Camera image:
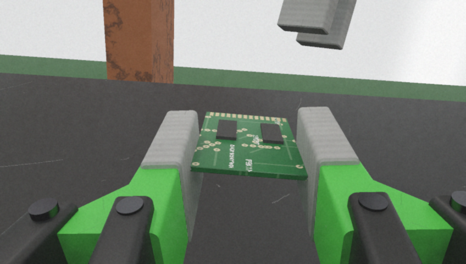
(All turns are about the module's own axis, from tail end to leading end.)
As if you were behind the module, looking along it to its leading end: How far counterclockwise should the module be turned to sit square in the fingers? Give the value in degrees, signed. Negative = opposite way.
6.9

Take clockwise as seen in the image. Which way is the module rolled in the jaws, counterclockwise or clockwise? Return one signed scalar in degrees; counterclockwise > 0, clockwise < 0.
-6.9
